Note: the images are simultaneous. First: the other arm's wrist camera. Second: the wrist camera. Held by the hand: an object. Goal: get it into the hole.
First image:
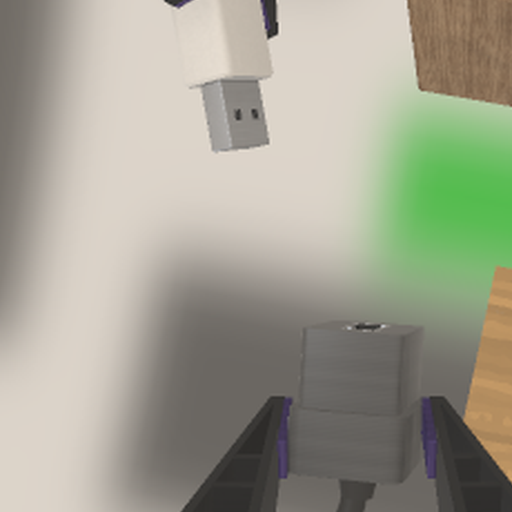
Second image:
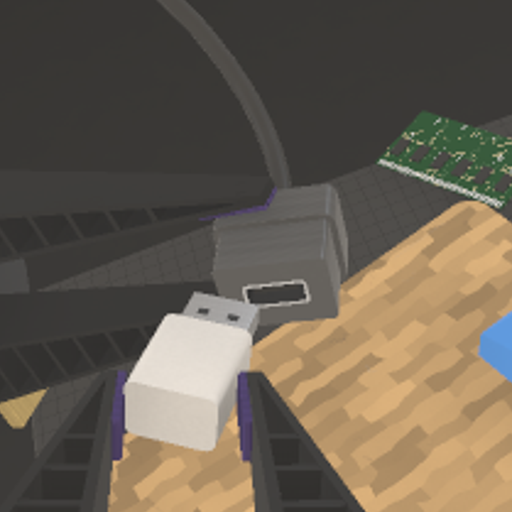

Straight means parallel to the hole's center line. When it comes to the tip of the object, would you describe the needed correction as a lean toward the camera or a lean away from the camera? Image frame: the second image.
Toward
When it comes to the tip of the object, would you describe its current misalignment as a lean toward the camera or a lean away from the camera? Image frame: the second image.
Away
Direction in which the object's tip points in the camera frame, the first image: [0.17, 0.97, 0.19]
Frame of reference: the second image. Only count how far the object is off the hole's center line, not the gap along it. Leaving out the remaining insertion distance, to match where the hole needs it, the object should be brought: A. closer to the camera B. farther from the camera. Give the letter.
B
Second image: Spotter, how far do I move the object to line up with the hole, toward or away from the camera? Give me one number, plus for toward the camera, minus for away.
-22.0 mm
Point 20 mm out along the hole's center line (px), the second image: (268, 361)
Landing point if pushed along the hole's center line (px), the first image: (233, 318)
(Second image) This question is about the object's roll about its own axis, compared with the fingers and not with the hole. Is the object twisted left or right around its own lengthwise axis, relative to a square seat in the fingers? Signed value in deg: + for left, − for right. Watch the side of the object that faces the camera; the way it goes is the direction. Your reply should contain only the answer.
-3
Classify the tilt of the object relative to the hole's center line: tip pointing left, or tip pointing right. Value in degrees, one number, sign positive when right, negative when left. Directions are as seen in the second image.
10
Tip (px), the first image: (241, 148)
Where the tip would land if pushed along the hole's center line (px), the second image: (242, 206)
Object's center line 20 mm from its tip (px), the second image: (193, 371)
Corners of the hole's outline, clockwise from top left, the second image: (245, 288), (302, 282), (307, 299), (250, 306)
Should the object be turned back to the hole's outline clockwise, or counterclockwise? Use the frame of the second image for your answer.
counterclockwise
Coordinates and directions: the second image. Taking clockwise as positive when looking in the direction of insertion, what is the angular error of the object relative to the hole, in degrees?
16°
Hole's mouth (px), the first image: (366, 327)
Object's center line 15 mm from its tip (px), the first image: (227, 65)
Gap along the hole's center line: 30.2 mm
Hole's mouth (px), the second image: (276, 294)
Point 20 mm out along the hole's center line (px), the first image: (373, 211)
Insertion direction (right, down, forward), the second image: [0.14, -0.69, 0.71]
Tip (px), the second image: (226, 308)
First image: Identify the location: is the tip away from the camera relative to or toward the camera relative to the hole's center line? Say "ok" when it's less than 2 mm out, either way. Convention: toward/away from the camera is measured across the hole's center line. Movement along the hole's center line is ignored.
Away
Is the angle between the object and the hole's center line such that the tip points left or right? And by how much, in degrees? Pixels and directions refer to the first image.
13° right
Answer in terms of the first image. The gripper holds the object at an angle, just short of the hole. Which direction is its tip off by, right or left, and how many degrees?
Right, 13 degrees
